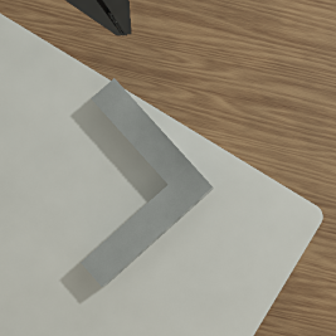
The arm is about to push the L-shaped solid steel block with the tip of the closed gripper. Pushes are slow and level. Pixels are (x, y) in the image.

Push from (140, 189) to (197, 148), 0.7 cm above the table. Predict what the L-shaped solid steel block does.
It slides along with almost no turn.
